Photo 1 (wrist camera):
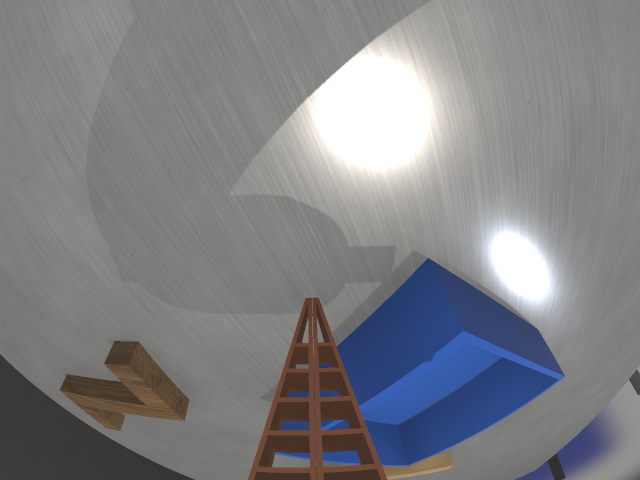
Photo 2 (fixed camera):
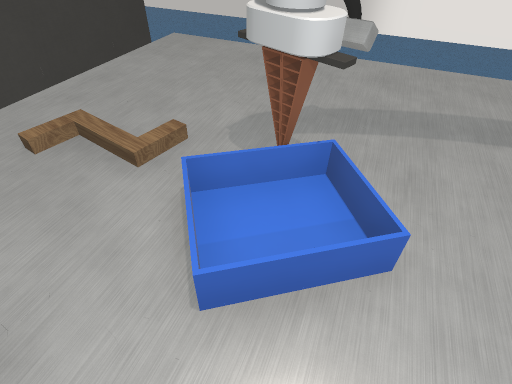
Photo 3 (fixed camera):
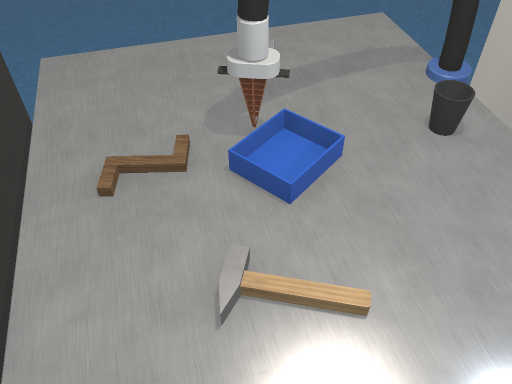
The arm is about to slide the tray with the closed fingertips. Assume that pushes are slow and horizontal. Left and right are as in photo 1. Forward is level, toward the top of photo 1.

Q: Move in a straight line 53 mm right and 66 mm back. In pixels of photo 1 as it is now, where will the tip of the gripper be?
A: (401, 374)

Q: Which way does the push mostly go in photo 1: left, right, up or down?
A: right

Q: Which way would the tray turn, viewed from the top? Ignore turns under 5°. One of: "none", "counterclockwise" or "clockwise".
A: none

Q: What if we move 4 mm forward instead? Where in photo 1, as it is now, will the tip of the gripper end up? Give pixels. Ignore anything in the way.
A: (312, 297)

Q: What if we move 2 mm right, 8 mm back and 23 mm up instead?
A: (318, 358)

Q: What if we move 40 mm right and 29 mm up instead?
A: (418, 352)
